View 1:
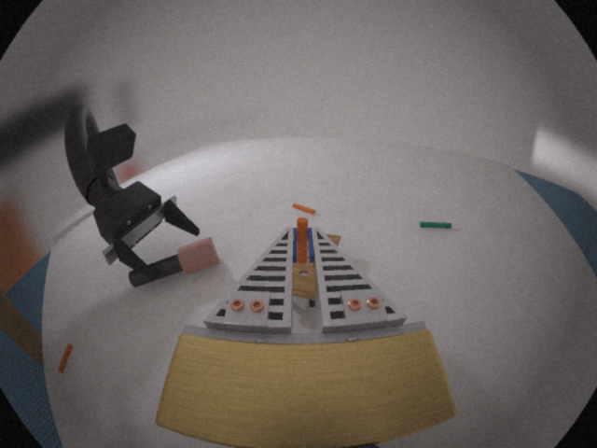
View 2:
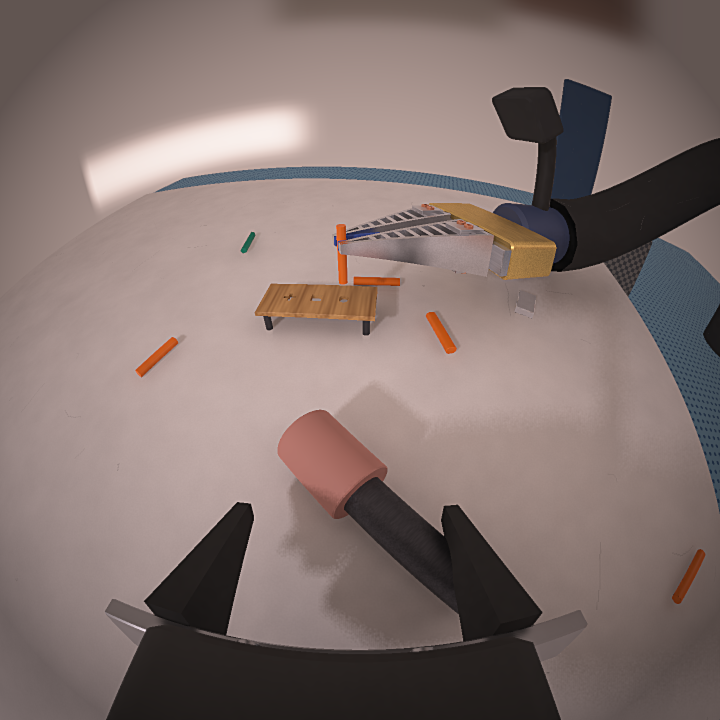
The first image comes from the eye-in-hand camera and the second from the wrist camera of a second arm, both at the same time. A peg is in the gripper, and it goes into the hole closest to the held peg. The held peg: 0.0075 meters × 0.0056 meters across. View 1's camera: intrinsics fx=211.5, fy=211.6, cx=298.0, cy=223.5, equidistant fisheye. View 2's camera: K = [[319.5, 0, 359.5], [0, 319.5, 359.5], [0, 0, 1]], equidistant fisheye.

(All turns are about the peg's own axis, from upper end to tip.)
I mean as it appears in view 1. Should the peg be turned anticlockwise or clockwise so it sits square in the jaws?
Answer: anticlockwise

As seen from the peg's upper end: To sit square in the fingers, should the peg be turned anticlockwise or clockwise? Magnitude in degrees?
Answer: 12° anticlockwise

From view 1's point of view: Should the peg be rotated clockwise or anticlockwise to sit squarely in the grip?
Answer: anticlockwise
